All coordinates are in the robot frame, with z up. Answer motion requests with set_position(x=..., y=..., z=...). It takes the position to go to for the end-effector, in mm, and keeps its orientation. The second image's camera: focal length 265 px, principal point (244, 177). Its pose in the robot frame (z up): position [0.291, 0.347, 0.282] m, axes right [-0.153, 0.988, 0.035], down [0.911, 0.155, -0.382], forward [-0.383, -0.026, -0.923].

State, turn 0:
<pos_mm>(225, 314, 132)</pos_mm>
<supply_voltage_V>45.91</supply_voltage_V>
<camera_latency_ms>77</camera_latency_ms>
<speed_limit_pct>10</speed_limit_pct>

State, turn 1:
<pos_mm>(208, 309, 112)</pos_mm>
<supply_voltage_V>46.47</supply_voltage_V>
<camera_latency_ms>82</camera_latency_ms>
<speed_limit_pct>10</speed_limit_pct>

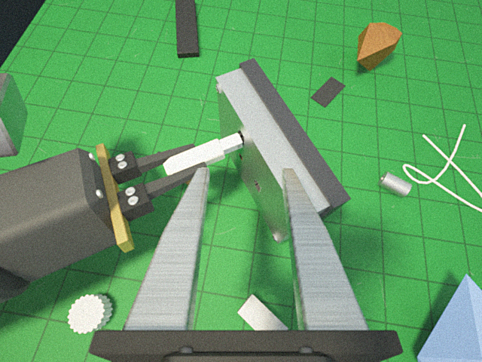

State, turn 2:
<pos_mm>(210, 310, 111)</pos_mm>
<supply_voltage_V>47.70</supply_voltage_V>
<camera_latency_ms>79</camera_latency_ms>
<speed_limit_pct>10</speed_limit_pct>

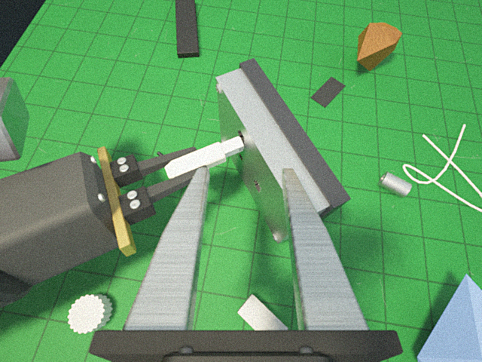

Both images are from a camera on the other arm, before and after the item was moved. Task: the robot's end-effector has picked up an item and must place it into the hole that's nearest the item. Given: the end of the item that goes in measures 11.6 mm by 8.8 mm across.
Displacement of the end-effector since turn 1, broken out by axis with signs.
(2, 1, -1)
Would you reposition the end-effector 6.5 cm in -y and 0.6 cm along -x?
set_position(x=204, y=245, z=111)
